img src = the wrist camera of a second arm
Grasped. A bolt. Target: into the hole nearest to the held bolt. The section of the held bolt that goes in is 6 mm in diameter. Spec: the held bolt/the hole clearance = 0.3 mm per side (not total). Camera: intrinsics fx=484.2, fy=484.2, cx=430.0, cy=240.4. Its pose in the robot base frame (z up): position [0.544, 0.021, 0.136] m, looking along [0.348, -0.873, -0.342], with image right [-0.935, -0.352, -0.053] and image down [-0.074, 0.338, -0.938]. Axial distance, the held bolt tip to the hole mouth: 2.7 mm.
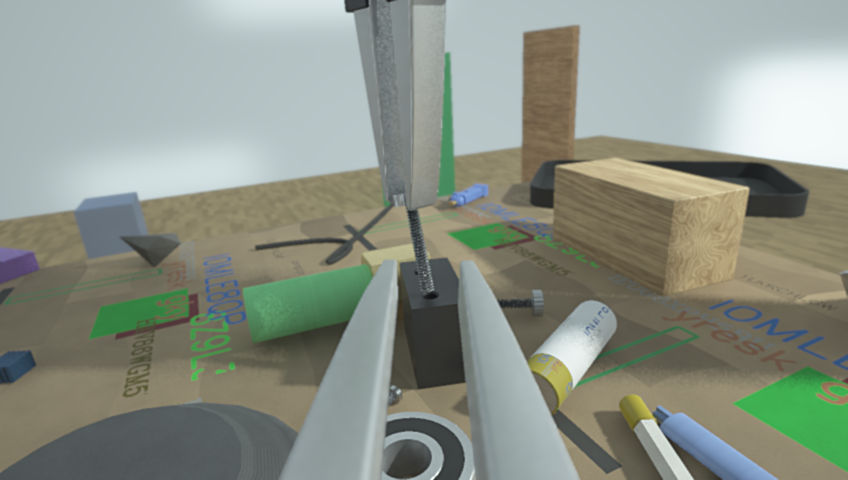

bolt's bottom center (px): (427, 290)
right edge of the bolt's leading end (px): (434, 289)
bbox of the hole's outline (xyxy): [422, 292, 437, 298]
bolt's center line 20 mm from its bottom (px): (419, 246)
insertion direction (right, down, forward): [0.05, 0.94, 0.34]
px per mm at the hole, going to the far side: 1.0
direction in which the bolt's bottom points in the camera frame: [0.18, 0.97, 0.15]
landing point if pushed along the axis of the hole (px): (428, 296)
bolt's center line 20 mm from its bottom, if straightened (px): (425, 248)

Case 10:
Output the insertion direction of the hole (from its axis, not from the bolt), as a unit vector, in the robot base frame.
[0.00, 0.00, -1.00]

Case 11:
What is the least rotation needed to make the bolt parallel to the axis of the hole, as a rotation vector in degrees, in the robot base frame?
[-8, -11, 0]

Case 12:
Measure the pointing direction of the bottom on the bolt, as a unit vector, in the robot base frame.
[-0.19, 0.13, -0.97]

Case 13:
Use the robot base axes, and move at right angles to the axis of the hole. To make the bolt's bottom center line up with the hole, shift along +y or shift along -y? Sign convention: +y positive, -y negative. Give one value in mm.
-1.1

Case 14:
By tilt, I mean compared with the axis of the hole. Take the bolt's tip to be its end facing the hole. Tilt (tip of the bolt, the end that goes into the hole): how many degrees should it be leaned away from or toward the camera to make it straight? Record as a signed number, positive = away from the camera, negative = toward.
11.4°

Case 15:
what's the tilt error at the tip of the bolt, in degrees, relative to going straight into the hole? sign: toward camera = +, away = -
+11.4°
